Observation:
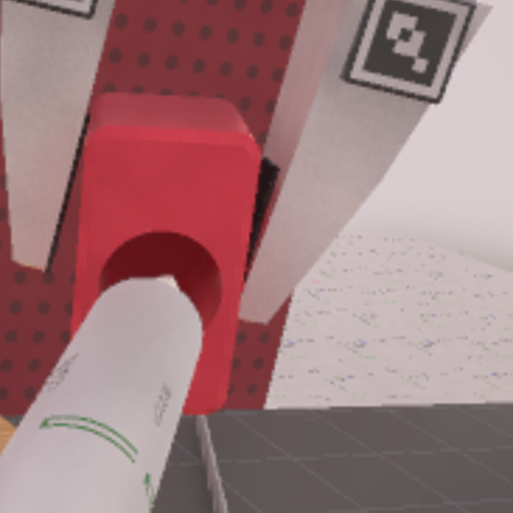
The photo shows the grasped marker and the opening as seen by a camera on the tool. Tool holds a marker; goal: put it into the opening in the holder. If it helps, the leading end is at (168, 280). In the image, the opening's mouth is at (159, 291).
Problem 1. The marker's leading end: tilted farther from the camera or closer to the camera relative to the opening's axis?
farther
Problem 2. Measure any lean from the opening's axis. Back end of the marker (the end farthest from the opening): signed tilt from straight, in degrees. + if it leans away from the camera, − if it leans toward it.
-3.0°
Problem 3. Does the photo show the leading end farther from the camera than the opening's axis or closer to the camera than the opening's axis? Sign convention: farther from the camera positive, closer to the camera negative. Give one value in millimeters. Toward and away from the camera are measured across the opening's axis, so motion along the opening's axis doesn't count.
-2.7
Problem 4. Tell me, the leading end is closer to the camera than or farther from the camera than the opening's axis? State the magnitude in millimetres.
closer, 2.7 mm
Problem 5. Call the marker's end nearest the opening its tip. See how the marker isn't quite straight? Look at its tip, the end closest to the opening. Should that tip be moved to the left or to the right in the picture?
Left
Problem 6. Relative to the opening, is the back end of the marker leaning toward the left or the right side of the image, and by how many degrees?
Toward the left side, 9.9 degrees
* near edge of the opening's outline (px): (151, 231)
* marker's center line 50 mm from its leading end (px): (121, 383)
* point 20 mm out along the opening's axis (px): (164, 330)
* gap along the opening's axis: 2.4 mm
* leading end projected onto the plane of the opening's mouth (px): (167, 275)
